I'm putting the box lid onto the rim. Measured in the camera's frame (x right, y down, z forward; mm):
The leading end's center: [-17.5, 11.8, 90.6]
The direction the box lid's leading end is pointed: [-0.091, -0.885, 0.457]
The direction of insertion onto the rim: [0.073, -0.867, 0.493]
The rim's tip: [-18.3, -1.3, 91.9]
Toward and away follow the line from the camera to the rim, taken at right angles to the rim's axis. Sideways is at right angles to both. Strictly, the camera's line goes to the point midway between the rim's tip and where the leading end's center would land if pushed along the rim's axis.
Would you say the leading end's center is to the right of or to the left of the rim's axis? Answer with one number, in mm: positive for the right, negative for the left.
3.0
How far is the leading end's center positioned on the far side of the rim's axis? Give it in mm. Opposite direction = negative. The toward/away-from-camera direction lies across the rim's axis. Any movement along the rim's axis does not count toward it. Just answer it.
4.7
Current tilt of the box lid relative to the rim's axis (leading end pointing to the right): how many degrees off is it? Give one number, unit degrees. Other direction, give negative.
-10
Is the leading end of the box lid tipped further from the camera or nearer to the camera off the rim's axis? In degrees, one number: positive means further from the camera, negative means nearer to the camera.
0
